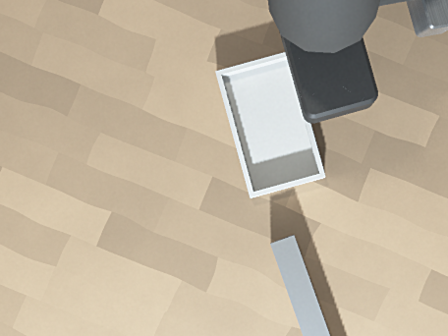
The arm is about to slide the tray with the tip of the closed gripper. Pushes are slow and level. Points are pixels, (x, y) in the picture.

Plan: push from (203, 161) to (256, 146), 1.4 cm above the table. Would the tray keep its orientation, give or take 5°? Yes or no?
No
